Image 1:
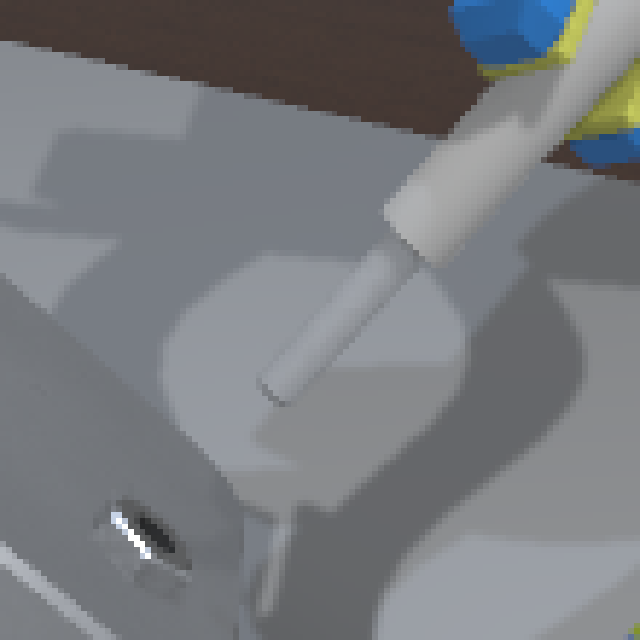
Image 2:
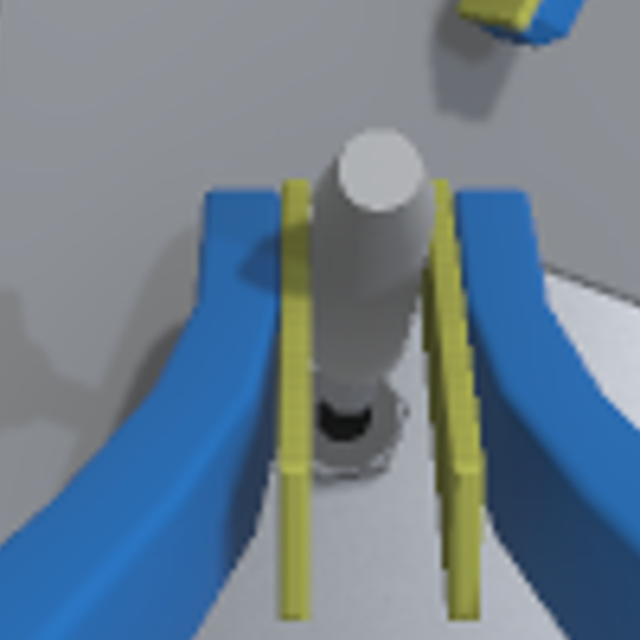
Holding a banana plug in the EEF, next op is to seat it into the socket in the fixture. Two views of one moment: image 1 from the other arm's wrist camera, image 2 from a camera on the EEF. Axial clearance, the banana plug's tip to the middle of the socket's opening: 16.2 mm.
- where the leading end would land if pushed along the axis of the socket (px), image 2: (345, 431)
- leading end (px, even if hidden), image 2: (348, 389)
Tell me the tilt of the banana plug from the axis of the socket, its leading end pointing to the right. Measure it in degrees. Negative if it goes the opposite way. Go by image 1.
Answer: +0.7
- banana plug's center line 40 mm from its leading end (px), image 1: (602, 29)
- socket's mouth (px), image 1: (155, 534)
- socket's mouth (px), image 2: (343, 415)
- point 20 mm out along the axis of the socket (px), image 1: (305, 372)
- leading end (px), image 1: (271, 394)
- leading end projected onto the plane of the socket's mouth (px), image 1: (150, 524)
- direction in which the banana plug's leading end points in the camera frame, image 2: [-0.02, 0.25, 0.97]
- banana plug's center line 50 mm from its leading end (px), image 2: (374, 209)
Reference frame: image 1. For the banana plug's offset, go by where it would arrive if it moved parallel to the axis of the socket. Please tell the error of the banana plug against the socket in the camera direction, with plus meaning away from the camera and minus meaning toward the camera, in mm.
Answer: +1 mm
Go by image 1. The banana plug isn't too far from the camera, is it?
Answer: Yes, it is.
